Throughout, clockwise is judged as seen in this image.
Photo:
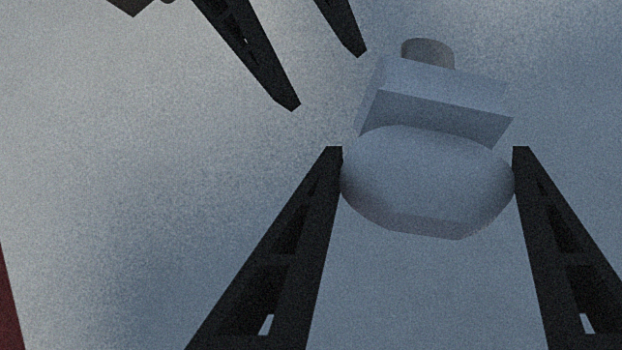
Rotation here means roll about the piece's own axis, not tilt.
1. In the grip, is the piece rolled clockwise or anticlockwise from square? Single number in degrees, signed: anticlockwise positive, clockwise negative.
-18
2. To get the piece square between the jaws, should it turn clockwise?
no
